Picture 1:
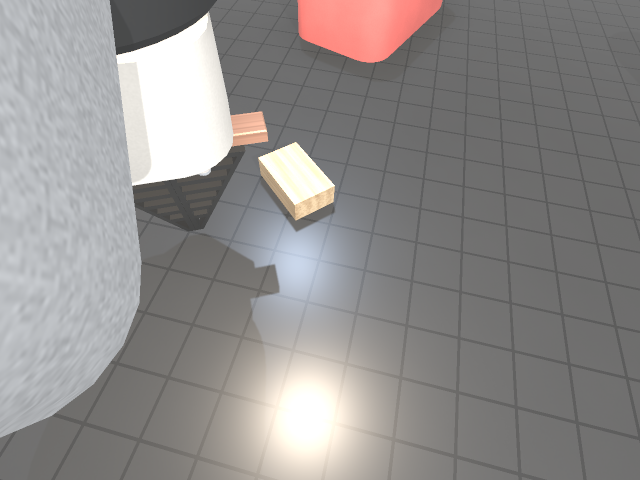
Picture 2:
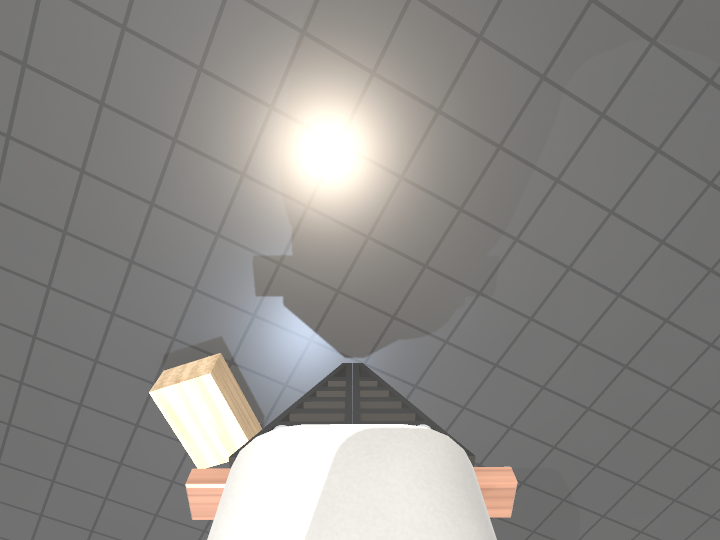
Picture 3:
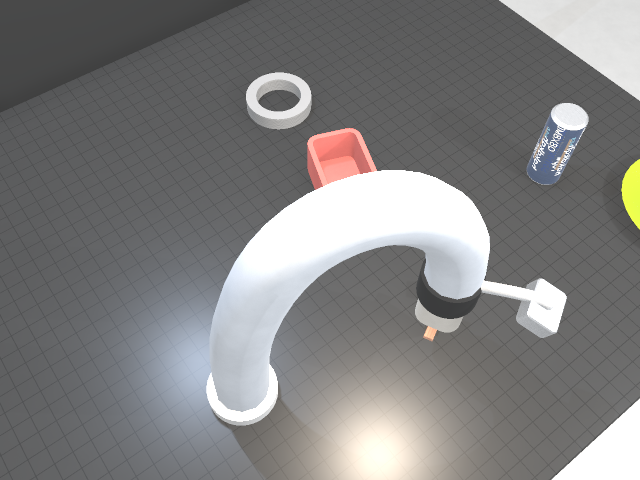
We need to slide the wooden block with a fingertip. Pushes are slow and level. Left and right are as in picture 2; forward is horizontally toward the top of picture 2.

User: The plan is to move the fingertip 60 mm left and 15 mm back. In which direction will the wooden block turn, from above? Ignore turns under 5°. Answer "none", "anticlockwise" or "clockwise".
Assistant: anticlockwise

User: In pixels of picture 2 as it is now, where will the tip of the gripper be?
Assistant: [204, 401]

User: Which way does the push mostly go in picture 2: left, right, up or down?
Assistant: left

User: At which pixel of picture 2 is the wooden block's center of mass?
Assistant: [209, 412]
